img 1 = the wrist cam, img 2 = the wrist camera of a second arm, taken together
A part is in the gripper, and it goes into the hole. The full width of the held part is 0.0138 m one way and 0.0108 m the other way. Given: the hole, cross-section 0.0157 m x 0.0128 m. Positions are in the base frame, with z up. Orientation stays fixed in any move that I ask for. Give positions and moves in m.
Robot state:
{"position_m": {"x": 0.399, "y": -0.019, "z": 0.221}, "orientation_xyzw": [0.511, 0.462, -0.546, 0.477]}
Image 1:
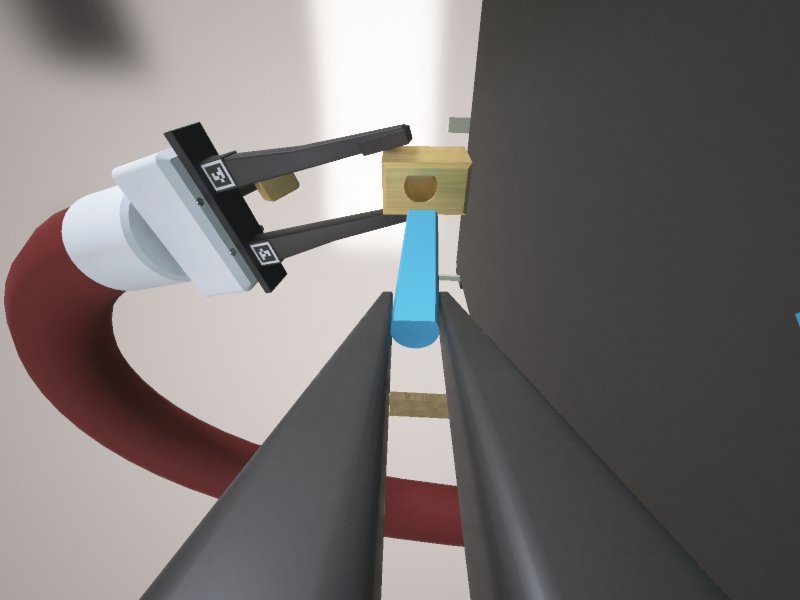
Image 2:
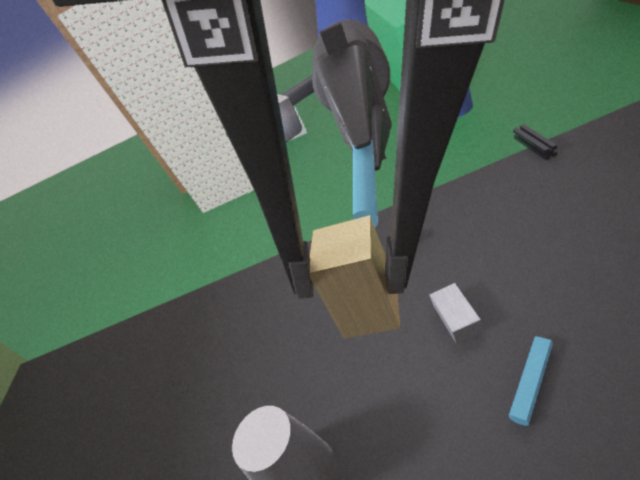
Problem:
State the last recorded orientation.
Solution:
[0.511, 0.462, -0.546, 0.477]

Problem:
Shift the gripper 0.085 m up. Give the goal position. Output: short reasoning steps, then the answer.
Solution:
Now at {"x": 0.399, "y": -0.019, "z": 0.221}
Move by {"x": 0.000, "y": 0.000, "z": 0.085}
x: 0.399 + 0.000 = 0.399
y: -0.019 + 0.000 = -0.019
z: 0.221 + 0.085 = 0.306
Answer: {"x": 0.399, "y": -0.019, "z": 0.306}
